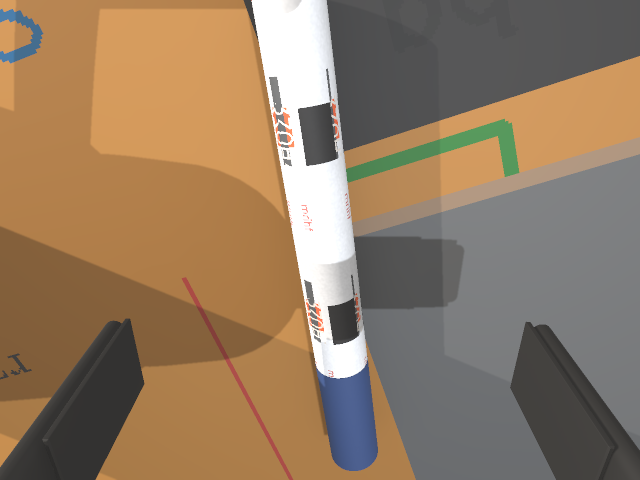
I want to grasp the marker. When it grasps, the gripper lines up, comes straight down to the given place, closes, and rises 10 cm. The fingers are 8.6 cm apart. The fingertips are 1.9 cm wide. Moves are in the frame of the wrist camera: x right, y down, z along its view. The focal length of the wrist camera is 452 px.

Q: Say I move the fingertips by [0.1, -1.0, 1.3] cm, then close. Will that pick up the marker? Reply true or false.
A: false

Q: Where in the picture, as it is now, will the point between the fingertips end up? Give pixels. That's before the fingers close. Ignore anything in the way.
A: [331, 303]

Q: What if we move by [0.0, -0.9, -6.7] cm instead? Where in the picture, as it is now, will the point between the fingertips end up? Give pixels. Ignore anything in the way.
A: [338, 452]
